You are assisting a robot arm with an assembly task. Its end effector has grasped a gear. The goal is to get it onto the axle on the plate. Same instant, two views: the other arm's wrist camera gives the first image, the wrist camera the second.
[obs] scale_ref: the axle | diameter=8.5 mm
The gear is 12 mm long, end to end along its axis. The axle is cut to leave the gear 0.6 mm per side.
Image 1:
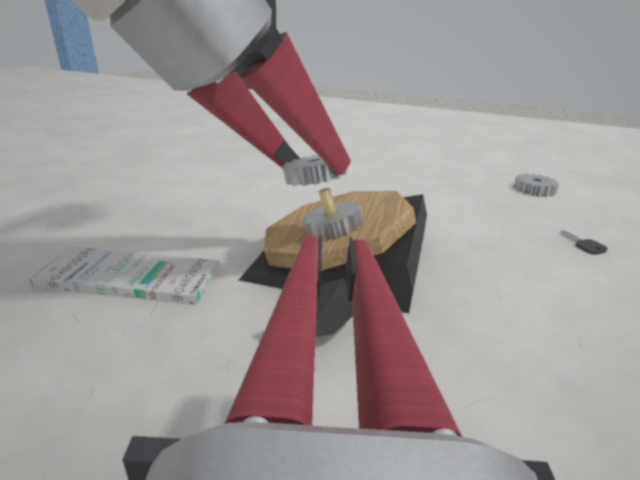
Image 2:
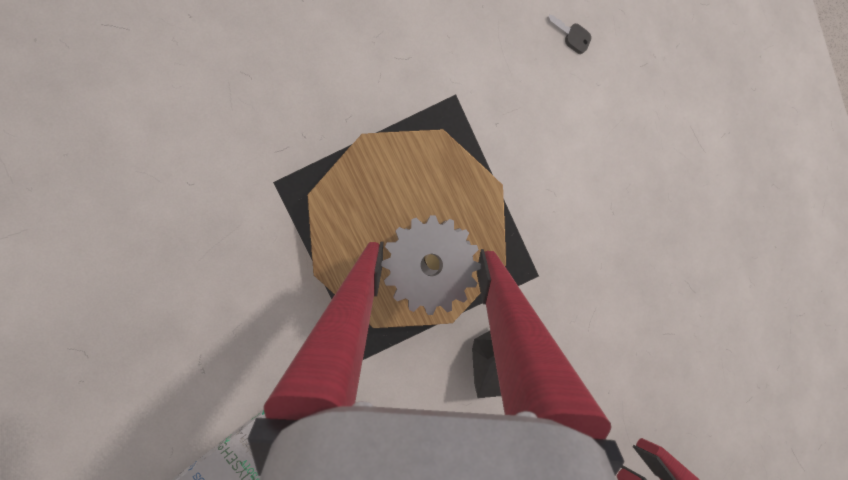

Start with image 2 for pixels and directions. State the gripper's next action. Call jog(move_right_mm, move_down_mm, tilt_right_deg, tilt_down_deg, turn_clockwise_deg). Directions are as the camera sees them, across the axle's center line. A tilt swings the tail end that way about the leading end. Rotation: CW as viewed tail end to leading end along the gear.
jog(3.3, -0.5, -3, 5, 0)

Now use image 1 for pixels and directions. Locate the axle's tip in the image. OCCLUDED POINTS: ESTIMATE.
(324, 189)

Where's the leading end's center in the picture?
(316, 177)

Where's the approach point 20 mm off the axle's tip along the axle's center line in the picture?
(316, 161)

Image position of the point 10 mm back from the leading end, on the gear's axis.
(314, 162)

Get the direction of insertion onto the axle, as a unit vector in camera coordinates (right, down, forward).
[0.26, 0.89, 0.38]

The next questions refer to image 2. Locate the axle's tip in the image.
(435, 261)

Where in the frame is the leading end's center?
(429, 264)

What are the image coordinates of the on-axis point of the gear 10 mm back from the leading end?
(431, 264)

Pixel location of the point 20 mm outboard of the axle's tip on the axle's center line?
(438, 266)

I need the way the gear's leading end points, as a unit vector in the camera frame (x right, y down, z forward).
[-0.07, 0.03, 1.00]

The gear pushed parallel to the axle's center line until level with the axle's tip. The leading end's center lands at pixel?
(428, 262)

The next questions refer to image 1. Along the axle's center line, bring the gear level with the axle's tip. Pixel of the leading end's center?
(320, 190)
